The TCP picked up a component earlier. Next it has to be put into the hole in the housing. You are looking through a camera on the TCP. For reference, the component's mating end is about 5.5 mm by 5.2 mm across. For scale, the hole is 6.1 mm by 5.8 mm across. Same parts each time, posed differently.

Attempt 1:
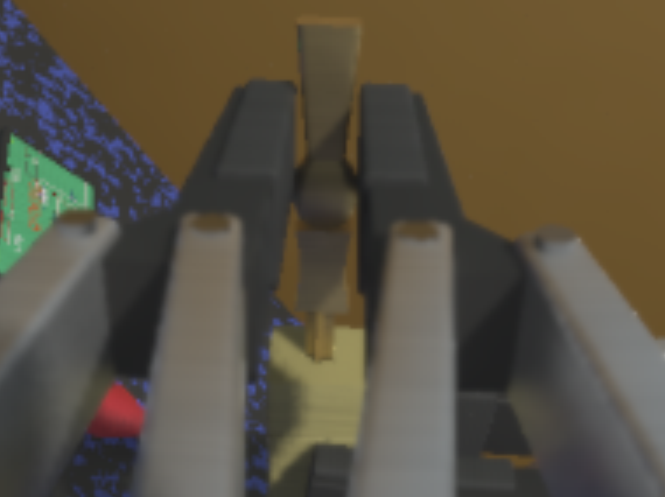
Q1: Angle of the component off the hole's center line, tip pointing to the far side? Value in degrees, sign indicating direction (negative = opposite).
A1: 0
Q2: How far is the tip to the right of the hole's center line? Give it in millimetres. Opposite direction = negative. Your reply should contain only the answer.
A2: 0.0
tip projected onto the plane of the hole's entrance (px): [320, 354]

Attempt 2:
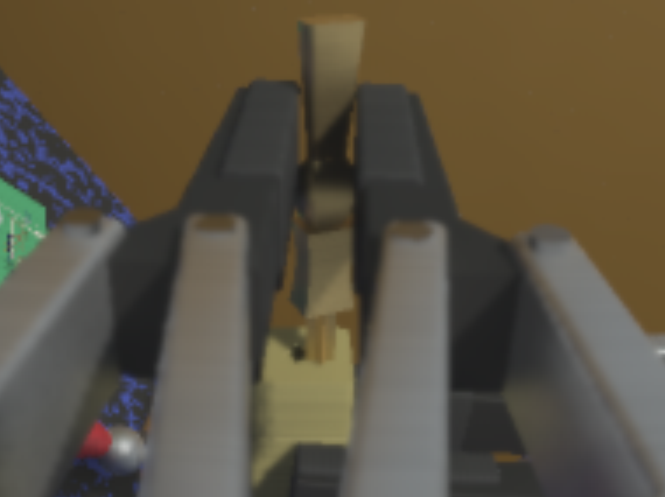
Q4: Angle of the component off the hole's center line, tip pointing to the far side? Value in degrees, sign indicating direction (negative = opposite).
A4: 0
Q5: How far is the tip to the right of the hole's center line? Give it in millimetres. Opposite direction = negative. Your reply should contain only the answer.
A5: 3.6
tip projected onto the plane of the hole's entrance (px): [319, 358]

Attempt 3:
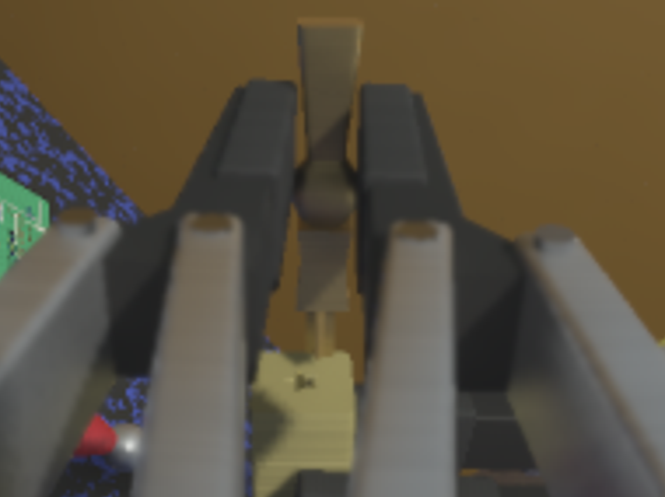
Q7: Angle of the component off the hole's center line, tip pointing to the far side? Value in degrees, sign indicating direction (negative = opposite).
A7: 1
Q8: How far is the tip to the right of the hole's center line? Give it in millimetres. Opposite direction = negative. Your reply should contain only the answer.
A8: 3.4
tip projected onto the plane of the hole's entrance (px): [320, 371]

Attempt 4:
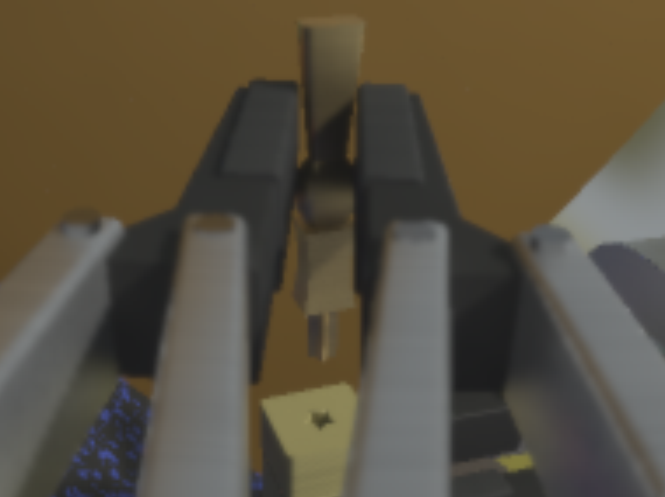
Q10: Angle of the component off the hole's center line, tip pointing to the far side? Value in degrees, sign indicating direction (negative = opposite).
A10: 0
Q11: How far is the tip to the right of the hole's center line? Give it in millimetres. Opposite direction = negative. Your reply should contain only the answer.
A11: -0.1
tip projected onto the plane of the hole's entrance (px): [319, 418]

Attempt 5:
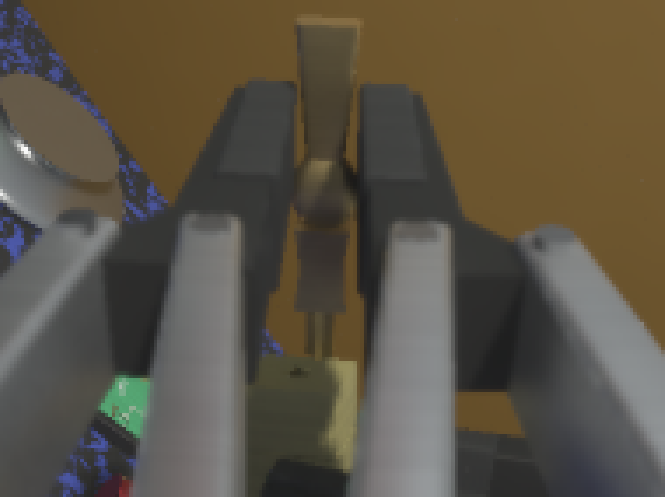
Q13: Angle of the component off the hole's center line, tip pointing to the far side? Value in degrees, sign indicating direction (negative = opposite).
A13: 17
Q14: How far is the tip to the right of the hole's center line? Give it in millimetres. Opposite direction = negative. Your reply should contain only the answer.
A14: 4.4
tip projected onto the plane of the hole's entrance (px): [320, 369]

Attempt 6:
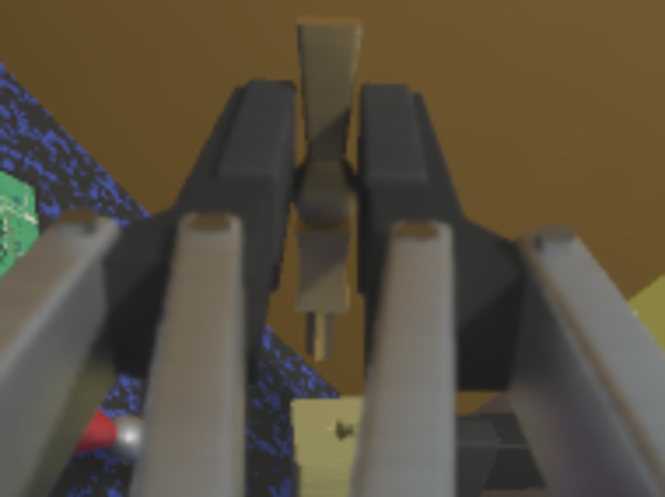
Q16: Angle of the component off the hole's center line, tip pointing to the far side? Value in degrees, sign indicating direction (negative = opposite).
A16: -4
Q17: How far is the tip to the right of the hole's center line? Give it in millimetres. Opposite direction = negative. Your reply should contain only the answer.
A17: -5.0
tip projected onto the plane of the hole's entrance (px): [317, 418]

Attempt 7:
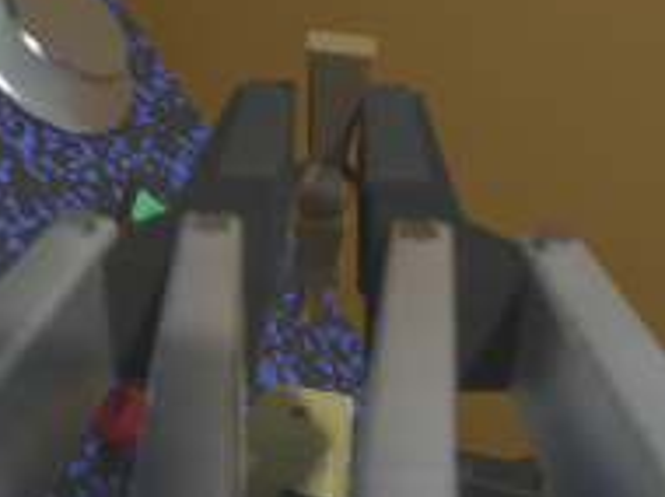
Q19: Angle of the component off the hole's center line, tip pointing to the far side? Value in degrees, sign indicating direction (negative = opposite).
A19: 21
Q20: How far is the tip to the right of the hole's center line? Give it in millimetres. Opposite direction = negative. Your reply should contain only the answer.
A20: 0.8
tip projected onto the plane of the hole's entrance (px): [304, 409]

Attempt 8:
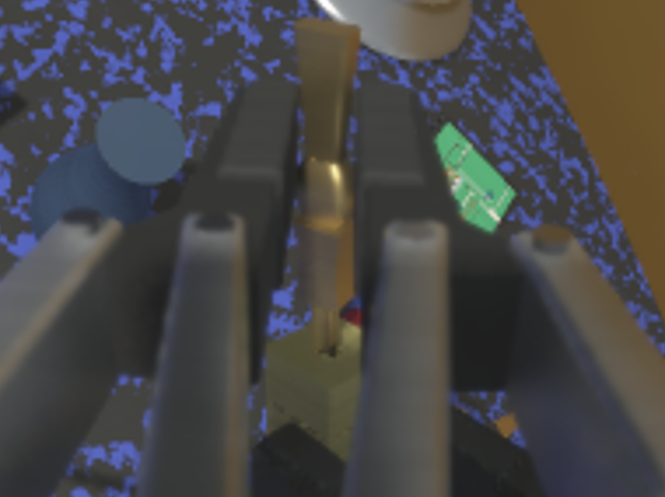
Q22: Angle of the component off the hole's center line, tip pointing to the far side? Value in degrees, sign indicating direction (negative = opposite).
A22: 5
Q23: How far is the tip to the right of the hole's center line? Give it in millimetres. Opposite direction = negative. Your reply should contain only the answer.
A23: -1.2
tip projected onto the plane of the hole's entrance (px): [324, 360]
